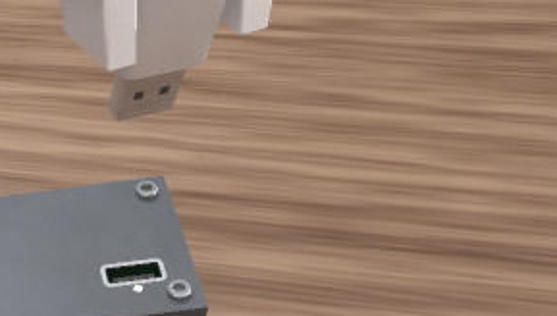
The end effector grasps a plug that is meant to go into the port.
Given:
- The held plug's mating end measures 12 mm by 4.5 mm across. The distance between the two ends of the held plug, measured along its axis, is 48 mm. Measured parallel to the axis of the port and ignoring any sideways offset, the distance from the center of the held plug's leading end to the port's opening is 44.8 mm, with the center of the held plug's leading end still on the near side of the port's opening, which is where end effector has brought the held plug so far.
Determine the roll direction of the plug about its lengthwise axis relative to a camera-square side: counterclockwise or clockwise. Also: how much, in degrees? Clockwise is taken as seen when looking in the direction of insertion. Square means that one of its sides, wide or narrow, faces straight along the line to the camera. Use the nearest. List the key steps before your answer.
Across its tip, its midline runs from (111, 114) to (167, 102)
Square to the camera, that would run from (109, 100) to (169, 115)
So it's rolled about 35° counterclockwise
So: Counterclockwise, 35°
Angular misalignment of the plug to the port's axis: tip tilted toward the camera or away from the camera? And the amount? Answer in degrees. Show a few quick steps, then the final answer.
If it were straight, the plug would be seen about 54° from end-on
It's seen about 49° from end-on
Its back end leans 54 - 49 = 5° toward the camera, so its tip points away from the camera
So: Away, 5°
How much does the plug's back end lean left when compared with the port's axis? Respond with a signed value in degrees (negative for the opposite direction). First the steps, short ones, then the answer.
Tip at (139, 108)
20 mm back along its center line: (166, 20)
If it were straight, that would be at (151, 12)
The difference has a component of 16.0 px right
At about 5.75 px/mm, that's 16.0 / 5.75 = 2.8 mm
Its back end leans asin(2.8 / 20) = 8° that way, so its tip points left
So: -8
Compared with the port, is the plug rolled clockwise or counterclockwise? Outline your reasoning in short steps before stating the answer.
Across its tip, its midline runs from (111, 114) to (167, 102)
Matched to the port, that would run from (109, 109) to (169, 106)
So it's rolled about 12° counterclockwise
So: Counterclockwise
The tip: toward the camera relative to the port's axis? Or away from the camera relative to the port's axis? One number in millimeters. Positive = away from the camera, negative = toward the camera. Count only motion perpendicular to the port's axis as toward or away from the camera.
0.1
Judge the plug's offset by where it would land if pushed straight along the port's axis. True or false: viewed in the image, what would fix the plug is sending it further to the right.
True
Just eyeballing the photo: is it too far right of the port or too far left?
It's too far left.
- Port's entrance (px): (133, 272)
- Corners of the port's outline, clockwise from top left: (104, 268), (157, 261), (162, 277), (108, 284)
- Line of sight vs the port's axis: 45°
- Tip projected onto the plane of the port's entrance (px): (120, 271)
